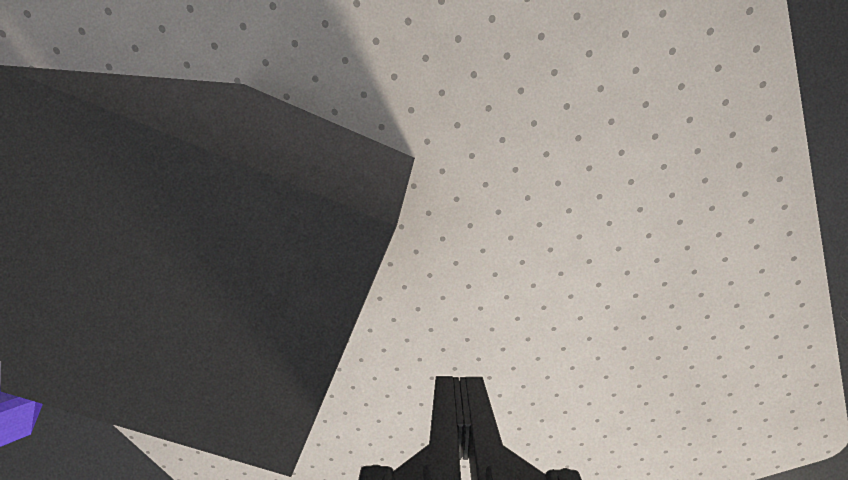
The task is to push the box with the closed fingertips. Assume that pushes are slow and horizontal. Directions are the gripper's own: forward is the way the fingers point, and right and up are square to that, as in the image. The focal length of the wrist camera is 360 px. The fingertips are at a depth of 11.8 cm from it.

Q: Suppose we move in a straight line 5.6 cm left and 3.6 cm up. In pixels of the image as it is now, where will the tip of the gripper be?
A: (273, 293)

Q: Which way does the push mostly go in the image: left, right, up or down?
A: left

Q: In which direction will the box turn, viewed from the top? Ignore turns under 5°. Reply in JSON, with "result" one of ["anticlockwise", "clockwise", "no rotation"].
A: {"result": "no rotation"}

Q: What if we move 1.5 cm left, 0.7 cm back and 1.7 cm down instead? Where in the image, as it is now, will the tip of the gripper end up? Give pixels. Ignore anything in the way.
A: (412, 447)

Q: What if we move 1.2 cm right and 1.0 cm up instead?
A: (498, 368)
